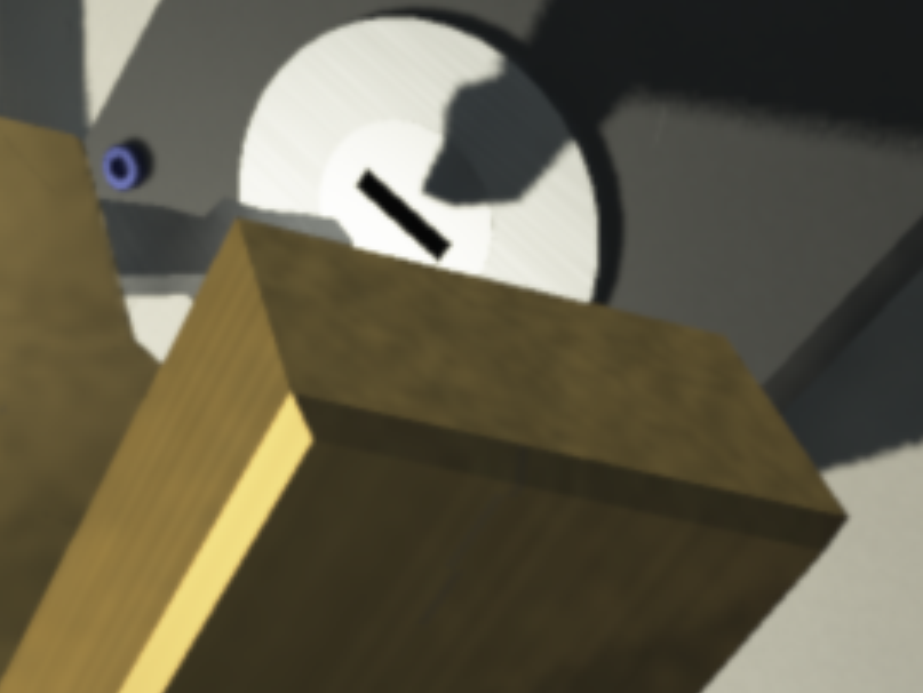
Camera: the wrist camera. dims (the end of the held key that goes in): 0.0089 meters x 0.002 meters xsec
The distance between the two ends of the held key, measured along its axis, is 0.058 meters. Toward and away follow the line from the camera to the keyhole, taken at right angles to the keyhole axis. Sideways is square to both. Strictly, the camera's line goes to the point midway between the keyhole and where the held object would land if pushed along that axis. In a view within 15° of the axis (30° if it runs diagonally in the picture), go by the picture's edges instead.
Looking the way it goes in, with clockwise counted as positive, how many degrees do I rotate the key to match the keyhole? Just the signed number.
+4
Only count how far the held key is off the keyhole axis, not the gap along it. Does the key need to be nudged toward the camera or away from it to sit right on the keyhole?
Toward it
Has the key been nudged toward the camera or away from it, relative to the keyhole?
Away from it
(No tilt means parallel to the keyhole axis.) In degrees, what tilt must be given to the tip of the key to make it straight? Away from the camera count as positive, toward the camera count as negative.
+15°
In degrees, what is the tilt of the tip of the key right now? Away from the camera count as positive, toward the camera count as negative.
-15°
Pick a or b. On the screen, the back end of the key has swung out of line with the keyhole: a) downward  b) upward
b
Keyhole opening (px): [402, 214]
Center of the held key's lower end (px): [341, 238]
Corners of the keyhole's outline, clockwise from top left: [366, 165], [454, 243], [439, 264], [353, 186]
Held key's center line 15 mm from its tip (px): [173, 242]
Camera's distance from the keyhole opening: 12.5 cm
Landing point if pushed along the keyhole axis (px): [381, 224]
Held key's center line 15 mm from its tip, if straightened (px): [222, 280]
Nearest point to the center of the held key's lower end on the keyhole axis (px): [362, 228]
